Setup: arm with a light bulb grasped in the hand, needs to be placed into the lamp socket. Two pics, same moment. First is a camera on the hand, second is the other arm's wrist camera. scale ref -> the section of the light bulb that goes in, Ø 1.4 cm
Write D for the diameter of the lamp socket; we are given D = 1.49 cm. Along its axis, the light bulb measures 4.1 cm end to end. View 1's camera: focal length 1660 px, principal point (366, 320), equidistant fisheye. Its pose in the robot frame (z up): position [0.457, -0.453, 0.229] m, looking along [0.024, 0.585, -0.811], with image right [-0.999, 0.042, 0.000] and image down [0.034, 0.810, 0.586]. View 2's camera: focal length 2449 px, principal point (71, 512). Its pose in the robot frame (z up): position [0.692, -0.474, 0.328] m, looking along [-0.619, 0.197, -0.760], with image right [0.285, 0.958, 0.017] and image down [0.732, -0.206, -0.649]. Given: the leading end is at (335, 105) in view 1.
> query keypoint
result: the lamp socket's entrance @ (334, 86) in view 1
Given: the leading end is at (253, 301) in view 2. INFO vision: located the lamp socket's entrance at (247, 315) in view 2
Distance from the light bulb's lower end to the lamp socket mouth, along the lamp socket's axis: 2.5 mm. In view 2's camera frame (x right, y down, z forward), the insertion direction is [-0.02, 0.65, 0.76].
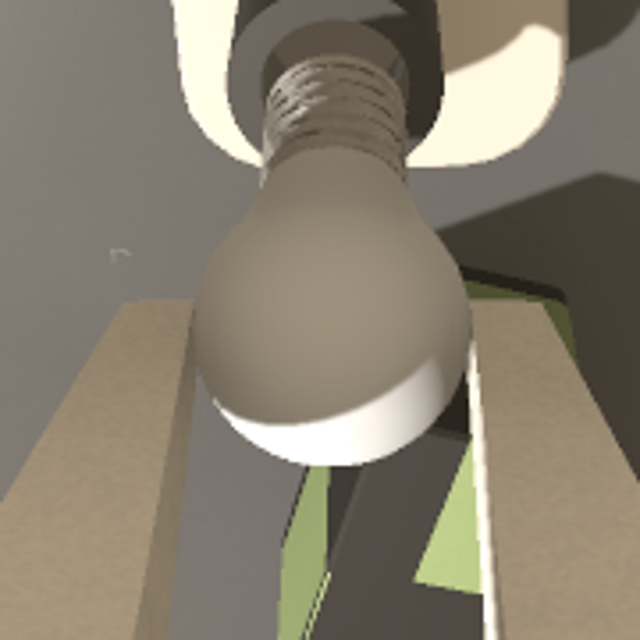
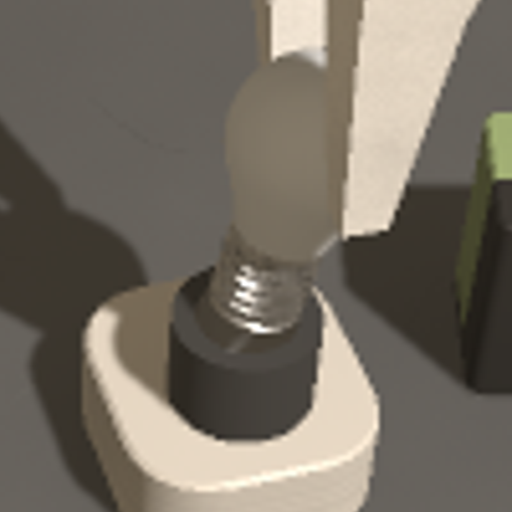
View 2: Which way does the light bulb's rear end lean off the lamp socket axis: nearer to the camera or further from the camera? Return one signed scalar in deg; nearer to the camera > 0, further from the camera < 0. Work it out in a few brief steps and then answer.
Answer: If it were straight, the light bulb would be seen about 46° from end-on
It's seen about 51° from end-on
Its rear end leans 51 - 46 = 5° further from the camera, so its leading end points nearer to the camera
Answer: -5
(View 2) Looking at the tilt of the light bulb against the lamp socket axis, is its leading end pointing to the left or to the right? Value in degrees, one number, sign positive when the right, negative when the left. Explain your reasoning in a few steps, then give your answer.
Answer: Leading end at (253, 301)
30 mm back along its center line: (316, 135)
If it were straight, that would be at (270, 139)
The difference has a component of 45.3 px to the right
At about 7.59 px/mm, that's 45.3 / 7.59 = 6.0 mm
Its rear end leans asin(6.0 / 30) = 12° that way, so its leading end points to the left
Answer: -12
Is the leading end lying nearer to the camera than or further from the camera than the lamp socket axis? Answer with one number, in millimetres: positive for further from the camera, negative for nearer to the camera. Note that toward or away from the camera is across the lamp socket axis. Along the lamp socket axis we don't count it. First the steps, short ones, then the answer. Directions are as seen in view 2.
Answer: View 2: leading end at (253, 301), lamp socket at (247, 315)
View 1: leading end at (335, 105), lamp socket at (334, 86)
Let g be the gap along the axis, d the offset away from view 2's camera, and s the offset to the right in view 2
s ≈ 0.7 mm
In view 2 it looks 2.0 mm out along the axis: 0.71 g + 0.7 d = 2.0
In view 1 it looks 0.1 mm across the axis (right is positive): 0.95 d - 0.32 s = 0.1
Solving: g = 2.5 mm, d = 0.3 mm
Answer: 0.3
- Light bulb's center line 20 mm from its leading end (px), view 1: (333, 250)
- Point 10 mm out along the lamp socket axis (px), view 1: (333, 136)
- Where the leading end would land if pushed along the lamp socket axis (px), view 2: (252, 314)
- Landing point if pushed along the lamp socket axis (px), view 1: (336, 93)
